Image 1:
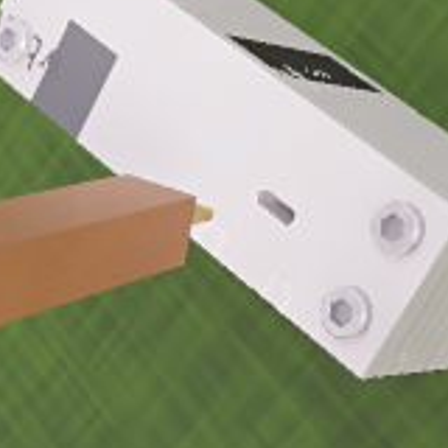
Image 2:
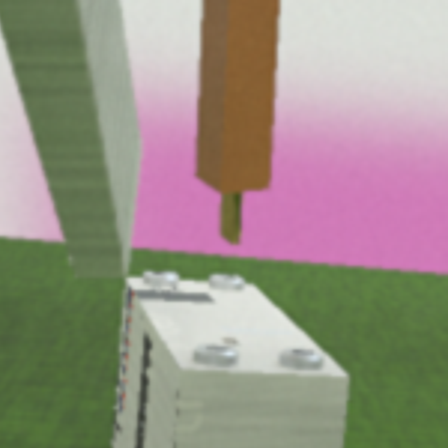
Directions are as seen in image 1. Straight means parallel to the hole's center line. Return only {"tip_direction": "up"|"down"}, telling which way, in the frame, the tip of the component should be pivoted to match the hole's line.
{"tip_direction": "down"}
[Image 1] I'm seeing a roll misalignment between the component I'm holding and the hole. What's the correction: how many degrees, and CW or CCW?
16° CW
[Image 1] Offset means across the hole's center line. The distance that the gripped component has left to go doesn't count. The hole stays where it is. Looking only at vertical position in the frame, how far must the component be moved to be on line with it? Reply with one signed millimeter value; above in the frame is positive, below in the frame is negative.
+0.7 mm
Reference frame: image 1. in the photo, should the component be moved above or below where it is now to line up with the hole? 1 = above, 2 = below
1
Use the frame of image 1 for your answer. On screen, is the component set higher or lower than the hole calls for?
lower
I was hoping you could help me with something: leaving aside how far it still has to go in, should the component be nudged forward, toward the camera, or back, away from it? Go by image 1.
forward
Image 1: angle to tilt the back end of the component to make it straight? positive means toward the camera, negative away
-7°
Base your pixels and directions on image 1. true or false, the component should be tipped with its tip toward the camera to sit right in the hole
true
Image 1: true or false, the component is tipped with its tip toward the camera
false
